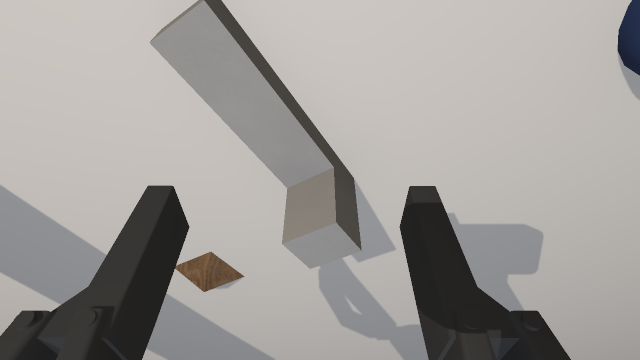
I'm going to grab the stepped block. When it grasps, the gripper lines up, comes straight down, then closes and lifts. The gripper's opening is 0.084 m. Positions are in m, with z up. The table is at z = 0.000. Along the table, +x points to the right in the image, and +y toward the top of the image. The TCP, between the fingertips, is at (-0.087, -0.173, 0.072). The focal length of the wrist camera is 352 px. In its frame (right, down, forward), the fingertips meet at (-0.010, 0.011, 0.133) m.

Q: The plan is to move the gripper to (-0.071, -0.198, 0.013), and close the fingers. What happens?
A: A finger hits the stepped block on the way in.

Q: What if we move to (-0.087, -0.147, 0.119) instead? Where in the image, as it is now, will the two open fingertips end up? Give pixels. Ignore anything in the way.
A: (93, 281) and (458, 281)

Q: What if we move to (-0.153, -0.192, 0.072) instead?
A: (36, 238) and (238, 239)

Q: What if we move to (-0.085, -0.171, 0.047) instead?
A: (202, 161) and (399, 161)
